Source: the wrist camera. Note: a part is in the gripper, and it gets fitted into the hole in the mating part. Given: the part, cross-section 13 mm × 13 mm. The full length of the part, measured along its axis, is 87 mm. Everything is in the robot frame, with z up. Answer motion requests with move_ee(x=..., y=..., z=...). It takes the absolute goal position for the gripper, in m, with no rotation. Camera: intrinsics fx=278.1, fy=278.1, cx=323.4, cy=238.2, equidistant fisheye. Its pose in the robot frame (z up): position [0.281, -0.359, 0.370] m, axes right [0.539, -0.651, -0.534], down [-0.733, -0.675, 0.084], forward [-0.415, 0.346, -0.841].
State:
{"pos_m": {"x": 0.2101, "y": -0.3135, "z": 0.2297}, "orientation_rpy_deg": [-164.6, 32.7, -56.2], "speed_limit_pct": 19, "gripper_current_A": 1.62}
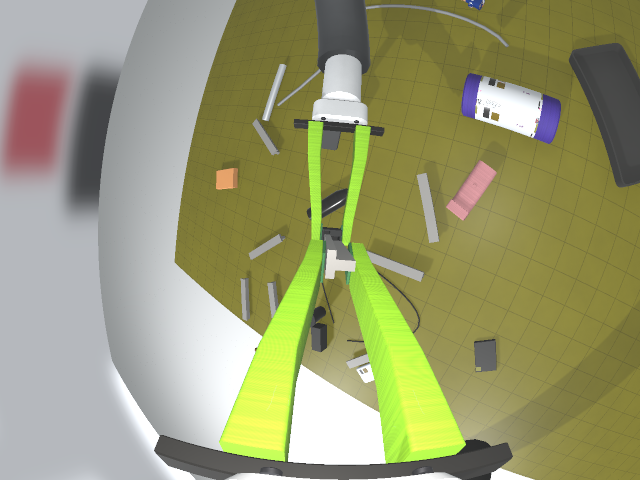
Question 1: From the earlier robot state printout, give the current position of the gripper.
{"x": 0.2101, "y": -0.3135, "z": 0.2297}

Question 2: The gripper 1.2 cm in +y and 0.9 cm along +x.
move_ee(x=0.2191, y=-0.3015, z=0.2297)

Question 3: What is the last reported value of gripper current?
1.62 A
